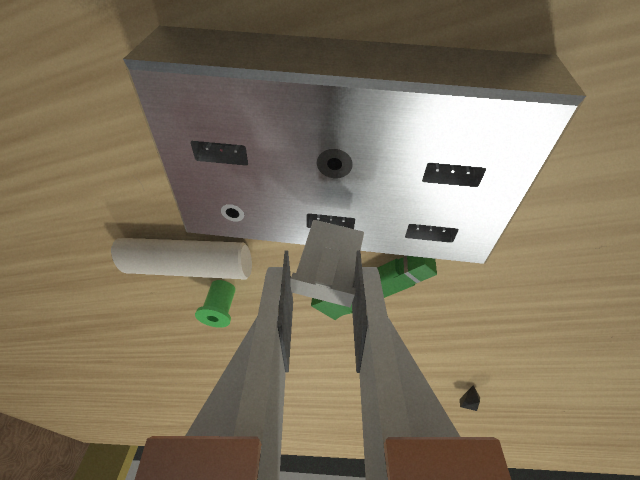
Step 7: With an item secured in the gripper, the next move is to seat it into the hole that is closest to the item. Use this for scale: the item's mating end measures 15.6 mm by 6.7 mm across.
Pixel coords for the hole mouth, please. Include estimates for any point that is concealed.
(330, 223)
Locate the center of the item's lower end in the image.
(337, 231)
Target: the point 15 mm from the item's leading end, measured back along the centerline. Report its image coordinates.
(326, 272)
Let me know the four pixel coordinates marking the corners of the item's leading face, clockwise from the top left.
(313, 218), (364, 231), (360, 244), (311, 232)
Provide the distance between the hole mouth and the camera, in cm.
12.1 cm
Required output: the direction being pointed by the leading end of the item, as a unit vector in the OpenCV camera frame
[0.23, -0.76, 0.60]
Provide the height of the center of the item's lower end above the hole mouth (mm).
8.4
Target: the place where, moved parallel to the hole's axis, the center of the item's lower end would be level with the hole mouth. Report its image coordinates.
(339, 212)
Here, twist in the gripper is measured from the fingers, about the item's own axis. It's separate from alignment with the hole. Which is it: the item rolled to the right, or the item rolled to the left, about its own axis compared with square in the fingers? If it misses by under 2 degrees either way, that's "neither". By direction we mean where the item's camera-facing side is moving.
right
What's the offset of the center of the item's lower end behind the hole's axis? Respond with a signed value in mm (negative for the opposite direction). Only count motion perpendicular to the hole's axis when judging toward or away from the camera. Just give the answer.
-5.4
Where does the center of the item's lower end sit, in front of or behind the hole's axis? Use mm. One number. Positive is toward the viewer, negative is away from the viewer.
5.4
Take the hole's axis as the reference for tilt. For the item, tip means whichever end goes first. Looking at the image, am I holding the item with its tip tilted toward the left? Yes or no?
No
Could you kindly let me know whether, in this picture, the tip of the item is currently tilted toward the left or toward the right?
The tip is tilted toward the right.
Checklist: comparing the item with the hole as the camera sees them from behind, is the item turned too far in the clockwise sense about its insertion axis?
Yes
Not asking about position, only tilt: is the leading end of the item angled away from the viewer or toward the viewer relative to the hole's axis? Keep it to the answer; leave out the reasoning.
toward
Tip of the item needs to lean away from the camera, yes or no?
Yes
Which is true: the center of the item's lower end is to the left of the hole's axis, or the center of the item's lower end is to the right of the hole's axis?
right
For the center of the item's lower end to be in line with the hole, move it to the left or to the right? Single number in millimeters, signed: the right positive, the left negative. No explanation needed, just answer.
-2.5
